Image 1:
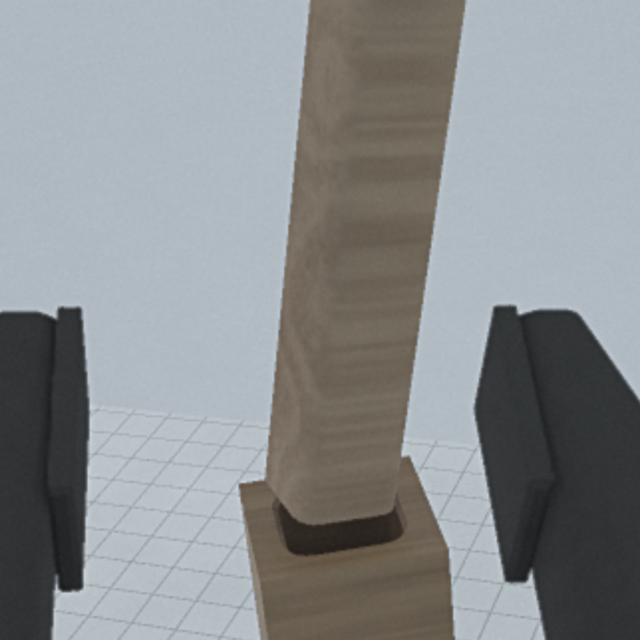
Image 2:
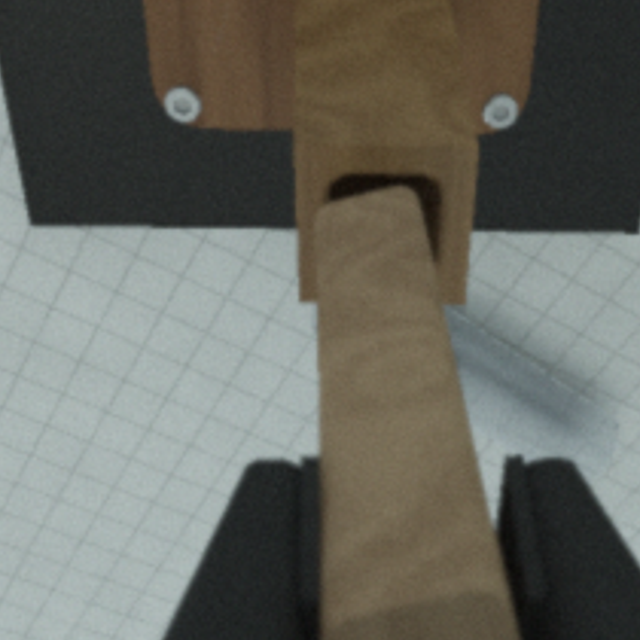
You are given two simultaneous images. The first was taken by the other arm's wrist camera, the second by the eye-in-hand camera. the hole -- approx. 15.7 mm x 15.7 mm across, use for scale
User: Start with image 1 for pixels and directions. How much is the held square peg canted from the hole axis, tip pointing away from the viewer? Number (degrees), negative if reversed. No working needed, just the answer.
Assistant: -1
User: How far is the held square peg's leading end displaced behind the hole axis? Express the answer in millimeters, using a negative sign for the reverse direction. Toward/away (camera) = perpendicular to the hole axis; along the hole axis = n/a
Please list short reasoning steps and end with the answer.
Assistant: Image 1: tip at [328, 494], hole at [338, 515]
Image 2: tip at [375, 244], hole at [384, 228]
Let g be the gap along the axis, d the offset away from image 1's camera, and s the offset to the right in image 1
s ≈ -1.1 mm
In image 1 it looks 3.0 mm out along the axis: 0.84 g + 0.54 d = 3.0
In image 2 it looks -1.5 mm across the axis (right is positive): -0.98 d + 0.2 s = -1.5
Solving: g = 2.7 mm, d = 1.3 mm
So: +1.3
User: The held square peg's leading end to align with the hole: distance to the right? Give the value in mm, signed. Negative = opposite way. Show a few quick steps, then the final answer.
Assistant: Tip at [328, 494], hole at [338, 515]
Gap along the axis ≈ 2.7 mm
Pushed straight in, it lands at [330, 510]
Its miss has a component of 8.0 px to the left
Scale that way ≈ 7.39 px/mm
Offset = 8.0 / 7.39 = 1.1 mm
So: +1.1
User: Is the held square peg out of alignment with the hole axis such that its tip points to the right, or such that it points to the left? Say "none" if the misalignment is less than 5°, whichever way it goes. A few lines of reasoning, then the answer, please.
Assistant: Tip at [328, 494]
50 mm back along its center line: [371, 133]
If it were straight, that would be at [289, 137]
The difference has a component of 81.9 px to the right
At about 8.43 px/mm, that's 81.9 / 8.43 = 9.7 mm
Its back end leans asin(9.7 / 50) = 11° that way, so its tip points to the left
So: left
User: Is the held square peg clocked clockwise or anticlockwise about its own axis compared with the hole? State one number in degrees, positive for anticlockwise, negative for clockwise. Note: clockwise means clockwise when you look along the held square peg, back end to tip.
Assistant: +15
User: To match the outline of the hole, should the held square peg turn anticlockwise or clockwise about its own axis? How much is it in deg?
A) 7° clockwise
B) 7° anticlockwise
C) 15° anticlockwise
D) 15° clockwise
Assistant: D
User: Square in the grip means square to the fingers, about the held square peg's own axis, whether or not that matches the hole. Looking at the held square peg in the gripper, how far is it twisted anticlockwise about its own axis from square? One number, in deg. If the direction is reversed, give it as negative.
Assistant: +15
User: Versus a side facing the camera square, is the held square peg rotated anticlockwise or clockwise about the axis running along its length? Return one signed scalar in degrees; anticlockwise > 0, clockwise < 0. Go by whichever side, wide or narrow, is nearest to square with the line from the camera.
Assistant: +28
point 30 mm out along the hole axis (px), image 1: [317, 314]
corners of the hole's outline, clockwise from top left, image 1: [273, 494], [384, 476], [407, 536], [289, 556]
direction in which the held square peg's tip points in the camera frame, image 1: [-0.10, 0.87, 0.49]
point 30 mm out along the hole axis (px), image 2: [395, 354]
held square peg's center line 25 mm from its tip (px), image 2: [384, 315]
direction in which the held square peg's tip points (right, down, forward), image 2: [-0.09, -0.57, 0.82]
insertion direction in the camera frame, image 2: [-0.07, -0.72, 0.69]
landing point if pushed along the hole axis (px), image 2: [374, 234]
